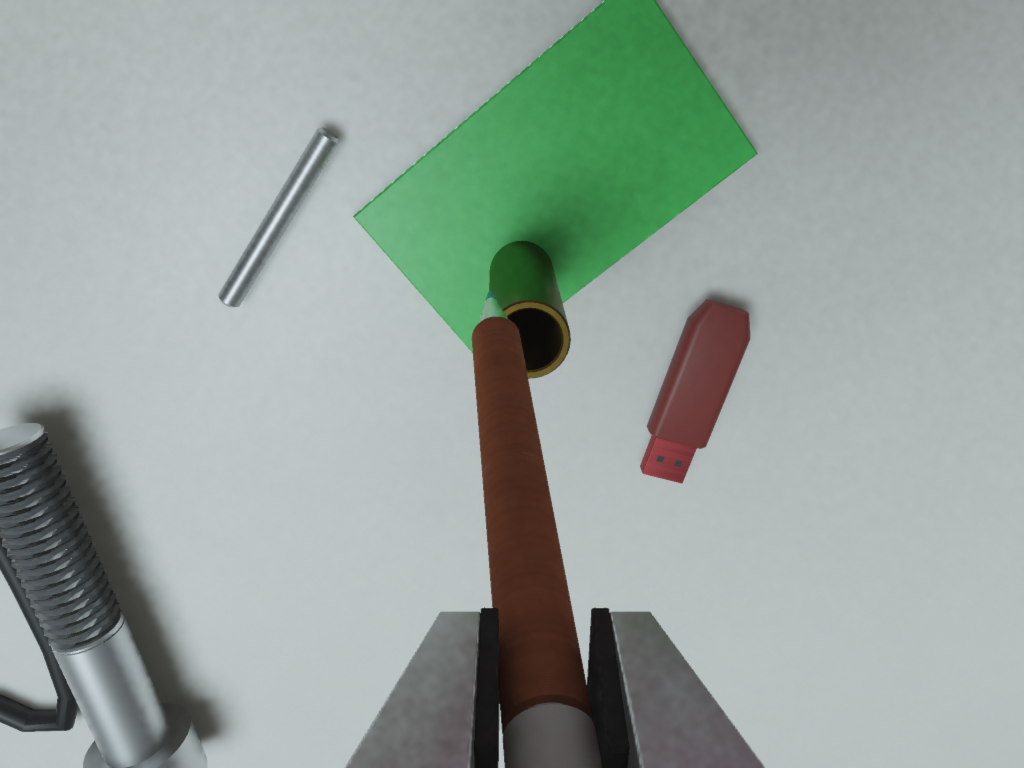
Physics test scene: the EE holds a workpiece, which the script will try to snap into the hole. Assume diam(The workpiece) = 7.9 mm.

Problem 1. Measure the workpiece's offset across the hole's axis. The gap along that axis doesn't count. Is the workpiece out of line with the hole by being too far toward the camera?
Yes

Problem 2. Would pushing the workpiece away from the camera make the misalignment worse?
No

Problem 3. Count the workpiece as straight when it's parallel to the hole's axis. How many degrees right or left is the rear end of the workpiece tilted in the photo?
3° right.

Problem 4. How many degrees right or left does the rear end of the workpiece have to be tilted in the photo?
3° left.

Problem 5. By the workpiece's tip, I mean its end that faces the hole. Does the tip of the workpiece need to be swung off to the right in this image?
Yes.

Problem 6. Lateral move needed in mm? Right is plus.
7 mm

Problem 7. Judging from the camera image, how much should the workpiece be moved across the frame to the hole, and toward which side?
7 mm toward the right

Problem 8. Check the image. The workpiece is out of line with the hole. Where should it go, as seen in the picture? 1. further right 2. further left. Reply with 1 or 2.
1

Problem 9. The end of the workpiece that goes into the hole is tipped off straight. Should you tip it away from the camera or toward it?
away

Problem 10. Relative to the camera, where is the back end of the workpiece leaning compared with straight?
Away from the camera
